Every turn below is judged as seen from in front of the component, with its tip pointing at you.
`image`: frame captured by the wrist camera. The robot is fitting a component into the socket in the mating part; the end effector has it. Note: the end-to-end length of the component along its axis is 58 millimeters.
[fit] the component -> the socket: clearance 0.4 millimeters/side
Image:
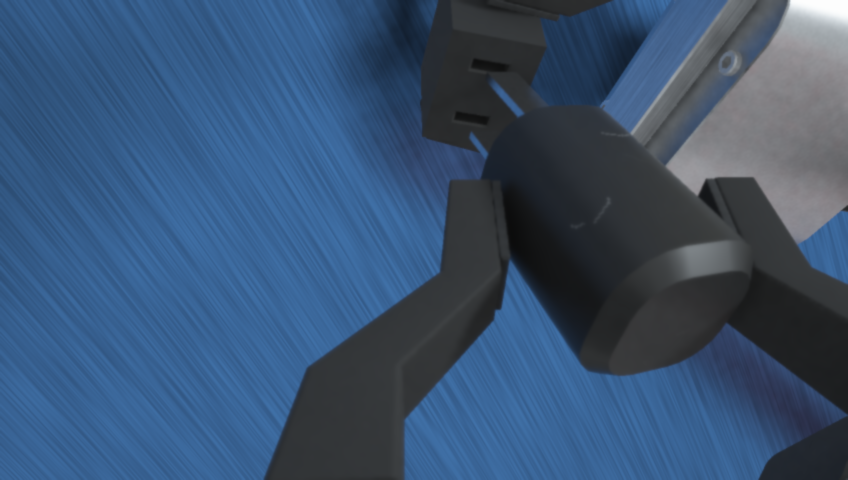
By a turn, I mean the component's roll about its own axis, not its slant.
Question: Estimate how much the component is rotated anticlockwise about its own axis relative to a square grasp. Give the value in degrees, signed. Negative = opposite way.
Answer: 11
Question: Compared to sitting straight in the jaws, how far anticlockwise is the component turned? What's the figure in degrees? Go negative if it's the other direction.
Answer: 11
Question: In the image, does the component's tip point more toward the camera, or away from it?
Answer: Away
